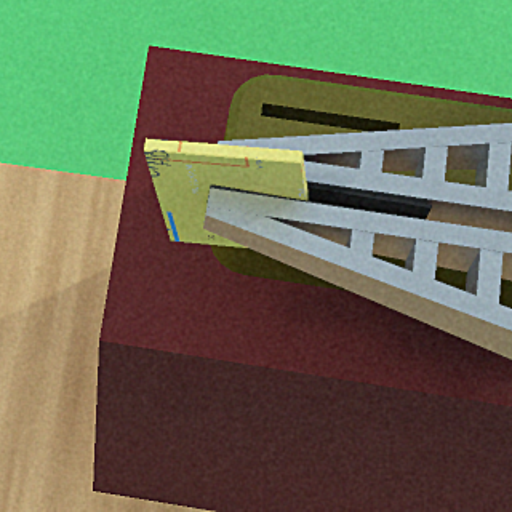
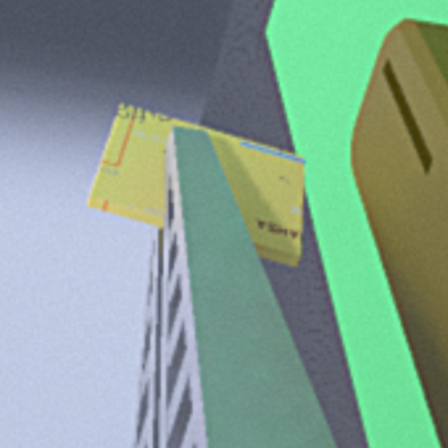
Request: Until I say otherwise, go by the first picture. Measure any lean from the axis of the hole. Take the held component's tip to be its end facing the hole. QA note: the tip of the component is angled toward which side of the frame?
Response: Right
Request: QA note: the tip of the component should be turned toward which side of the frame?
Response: Left
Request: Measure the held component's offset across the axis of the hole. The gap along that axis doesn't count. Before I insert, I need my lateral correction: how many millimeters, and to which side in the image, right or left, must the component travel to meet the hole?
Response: 9 mm, right
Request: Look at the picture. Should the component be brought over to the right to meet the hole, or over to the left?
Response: right
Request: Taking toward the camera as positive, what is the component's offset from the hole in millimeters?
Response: 30 mm
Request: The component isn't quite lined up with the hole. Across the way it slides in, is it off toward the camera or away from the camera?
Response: toward
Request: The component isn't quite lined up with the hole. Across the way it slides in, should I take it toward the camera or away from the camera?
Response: away
